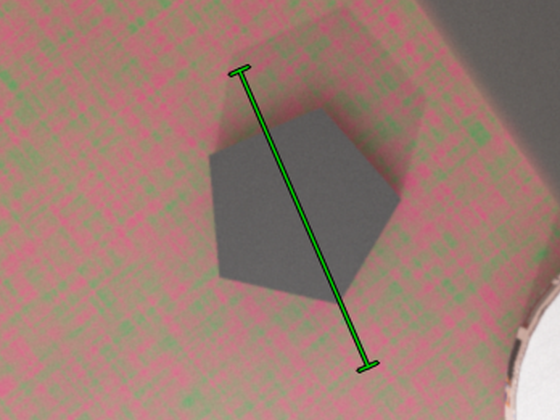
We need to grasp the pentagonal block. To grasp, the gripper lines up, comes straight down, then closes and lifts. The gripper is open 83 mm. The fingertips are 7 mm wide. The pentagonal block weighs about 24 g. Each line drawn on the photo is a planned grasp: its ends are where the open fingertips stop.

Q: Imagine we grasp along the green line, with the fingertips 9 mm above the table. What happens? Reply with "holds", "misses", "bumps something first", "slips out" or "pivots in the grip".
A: holds
